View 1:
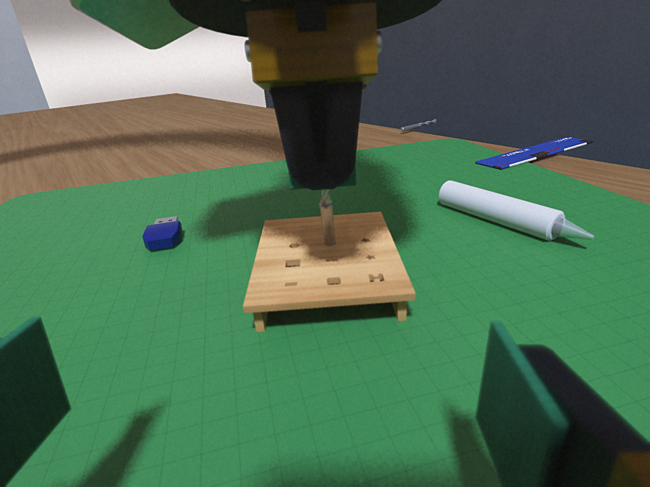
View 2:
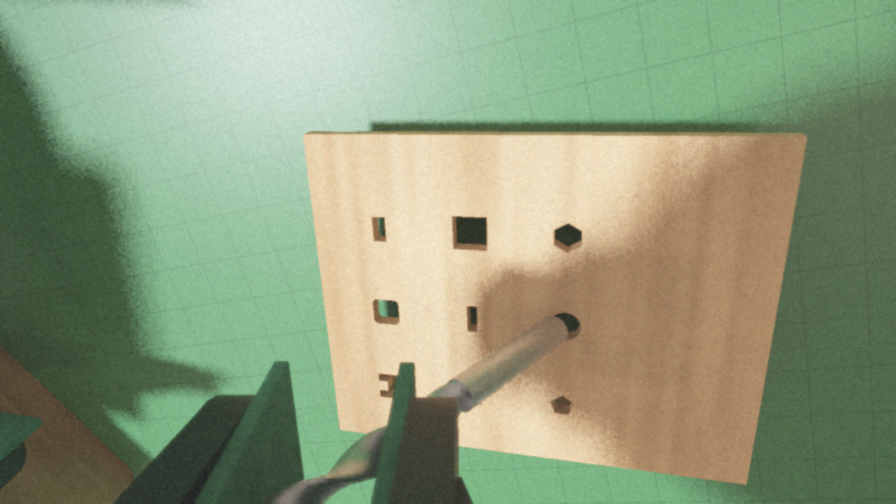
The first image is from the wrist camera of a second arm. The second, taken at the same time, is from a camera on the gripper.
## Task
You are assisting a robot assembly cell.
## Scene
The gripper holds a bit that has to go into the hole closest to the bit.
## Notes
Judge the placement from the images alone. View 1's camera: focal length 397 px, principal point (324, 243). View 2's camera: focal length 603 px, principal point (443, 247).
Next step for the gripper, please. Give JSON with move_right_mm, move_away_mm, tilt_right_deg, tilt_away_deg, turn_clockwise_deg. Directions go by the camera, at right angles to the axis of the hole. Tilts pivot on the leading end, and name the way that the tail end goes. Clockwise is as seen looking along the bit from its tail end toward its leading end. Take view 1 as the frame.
{"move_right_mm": 0.0, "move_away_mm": 1.3, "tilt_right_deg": 1, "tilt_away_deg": 27, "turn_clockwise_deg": 0}
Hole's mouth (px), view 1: (330, 242)
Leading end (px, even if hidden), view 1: (329, 242)
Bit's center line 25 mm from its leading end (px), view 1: (325, 201)
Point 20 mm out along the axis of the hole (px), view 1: (326, 198)
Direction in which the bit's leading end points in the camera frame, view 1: [0.07, 0.59, 0.80]
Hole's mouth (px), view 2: (564, 326)
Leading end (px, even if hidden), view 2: (556, 328)
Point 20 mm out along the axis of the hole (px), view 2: (554, 400)
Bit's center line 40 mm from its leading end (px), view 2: (366, 459)
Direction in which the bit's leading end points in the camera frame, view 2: [0.66, -0.27, 0.70]
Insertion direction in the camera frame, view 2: [0.25, -0.36, 0.90]
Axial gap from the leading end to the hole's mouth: 1 mm
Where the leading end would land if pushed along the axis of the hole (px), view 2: (556, 325)
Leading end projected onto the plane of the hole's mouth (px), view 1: (330, 244)
